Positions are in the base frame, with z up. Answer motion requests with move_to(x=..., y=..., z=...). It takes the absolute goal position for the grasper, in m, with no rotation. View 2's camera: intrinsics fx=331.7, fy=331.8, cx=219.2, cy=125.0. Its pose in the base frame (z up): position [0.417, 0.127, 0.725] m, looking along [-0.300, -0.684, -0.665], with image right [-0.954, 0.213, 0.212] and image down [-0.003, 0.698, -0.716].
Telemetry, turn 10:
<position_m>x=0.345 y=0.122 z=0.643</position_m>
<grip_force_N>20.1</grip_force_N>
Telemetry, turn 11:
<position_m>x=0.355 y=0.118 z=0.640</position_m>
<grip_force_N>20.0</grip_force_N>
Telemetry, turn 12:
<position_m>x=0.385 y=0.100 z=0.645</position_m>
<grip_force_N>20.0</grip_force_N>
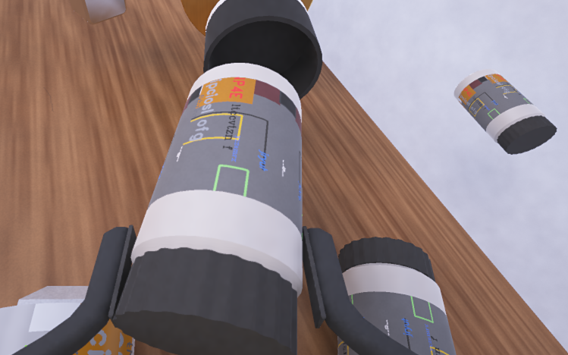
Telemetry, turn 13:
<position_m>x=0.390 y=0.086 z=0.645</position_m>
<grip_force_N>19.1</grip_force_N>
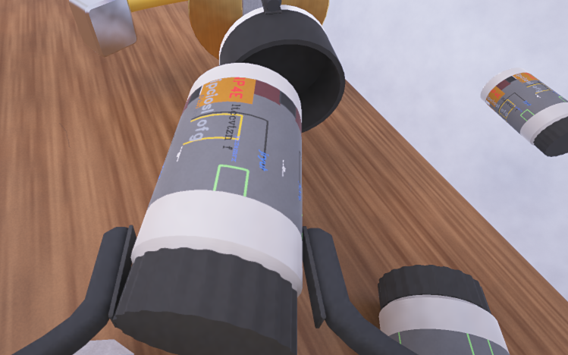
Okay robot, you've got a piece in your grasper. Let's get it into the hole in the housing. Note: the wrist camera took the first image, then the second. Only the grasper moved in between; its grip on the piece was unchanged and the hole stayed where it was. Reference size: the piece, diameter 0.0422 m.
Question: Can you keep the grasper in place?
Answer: move_to(x=0.390, y=0.086, z=0.645)

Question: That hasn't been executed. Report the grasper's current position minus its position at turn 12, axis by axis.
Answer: x=0.005 y=-0.014 z=0.000
